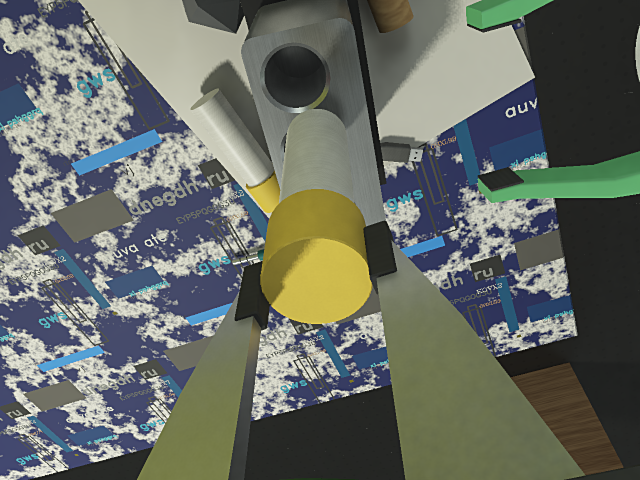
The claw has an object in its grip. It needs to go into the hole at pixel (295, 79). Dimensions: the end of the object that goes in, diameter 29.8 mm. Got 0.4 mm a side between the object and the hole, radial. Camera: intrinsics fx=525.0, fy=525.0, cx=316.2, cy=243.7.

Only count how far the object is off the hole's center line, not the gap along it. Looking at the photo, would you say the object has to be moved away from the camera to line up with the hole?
No
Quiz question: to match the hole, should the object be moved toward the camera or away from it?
Toward it
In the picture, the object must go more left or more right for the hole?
More left
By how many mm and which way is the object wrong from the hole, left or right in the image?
12 mm right
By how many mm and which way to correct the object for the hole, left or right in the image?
12 mm left
